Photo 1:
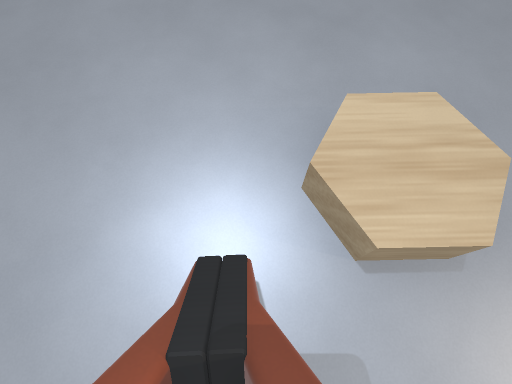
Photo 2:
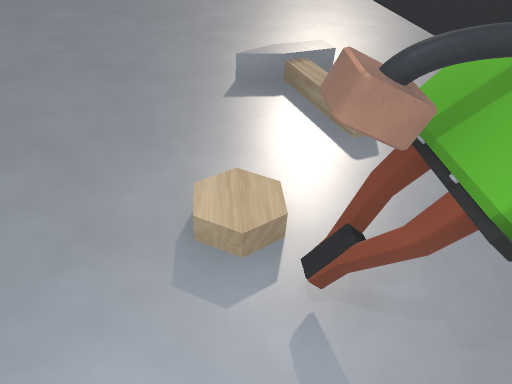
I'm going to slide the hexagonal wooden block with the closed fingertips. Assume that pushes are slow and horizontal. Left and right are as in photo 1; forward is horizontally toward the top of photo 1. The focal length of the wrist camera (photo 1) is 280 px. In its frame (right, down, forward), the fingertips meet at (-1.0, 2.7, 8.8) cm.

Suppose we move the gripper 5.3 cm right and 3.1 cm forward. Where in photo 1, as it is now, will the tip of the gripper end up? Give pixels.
(374, 187)

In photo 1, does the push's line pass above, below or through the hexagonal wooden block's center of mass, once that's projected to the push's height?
Through it

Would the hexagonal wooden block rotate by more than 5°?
No.
